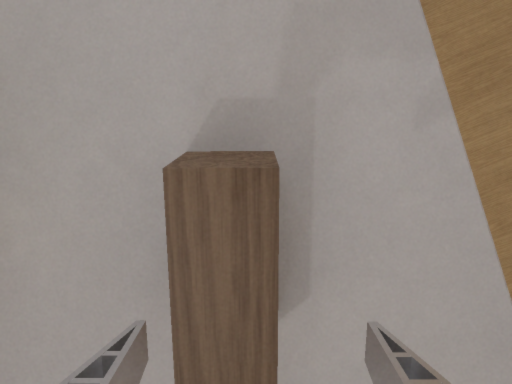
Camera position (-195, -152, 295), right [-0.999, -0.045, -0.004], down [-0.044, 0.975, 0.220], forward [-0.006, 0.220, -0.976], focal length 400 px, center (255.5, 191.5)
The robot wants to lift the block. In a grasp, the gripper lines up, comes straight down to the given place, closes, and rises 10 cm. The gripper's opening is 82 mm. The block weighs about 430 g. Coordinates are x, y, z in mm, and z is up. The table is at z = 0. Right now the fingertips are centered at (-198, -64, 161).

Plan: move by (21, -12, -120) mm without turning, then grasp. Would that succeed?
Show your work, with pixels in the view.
Open fingertips: (163, 216) and (287, 217)
Their height above the table: 41 mm
Way in: clear.
The fingers overlap it by 37 mm from their tips.
Width at the pads: 64 mm
Once gripped, the pads press on it head-on.
Weight: about 430 g
Center of mass: (228, 262), 33 mm horizontally from the middle of where it's gripped
The pads can hold that.
Answer: Yes.
